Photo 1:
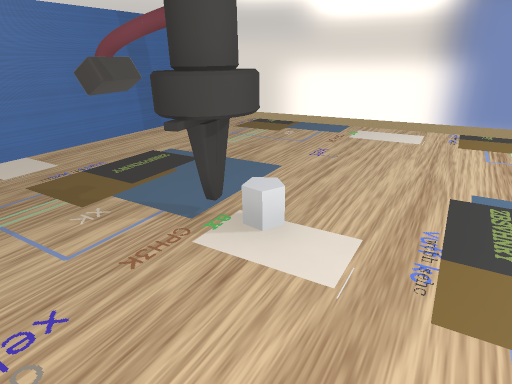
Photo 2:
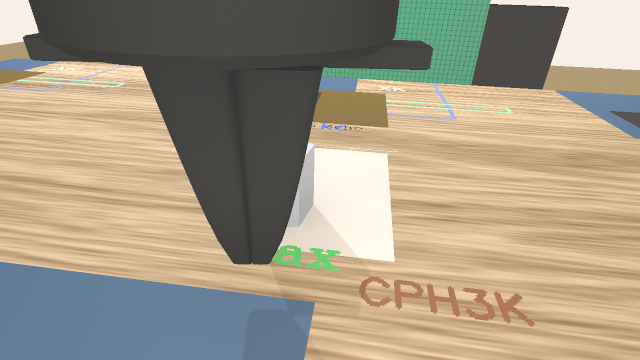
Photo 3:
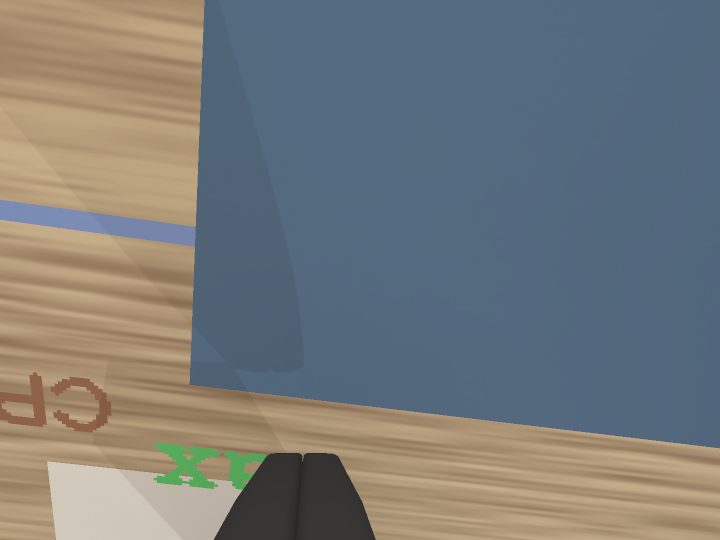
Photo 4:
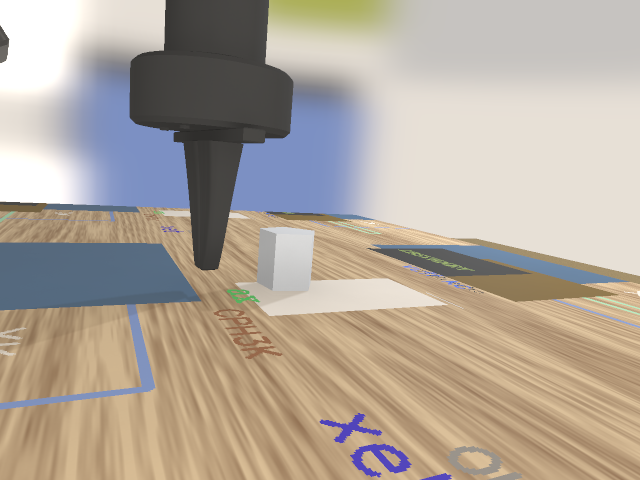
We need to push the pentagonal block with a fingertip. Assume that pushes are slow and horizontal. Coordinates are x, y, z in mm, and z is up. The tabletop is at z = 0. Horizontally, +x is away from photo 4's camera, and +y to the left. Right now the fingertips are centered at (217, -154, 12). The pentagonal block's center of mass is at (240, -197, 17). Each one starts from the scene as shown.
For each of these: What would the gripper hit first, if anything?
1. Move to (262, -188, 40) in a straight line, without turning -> The pentagonal block
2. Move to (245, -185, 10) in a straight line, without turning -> The pentagonal block
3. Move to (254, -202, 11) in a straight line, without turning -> The pentagonal block
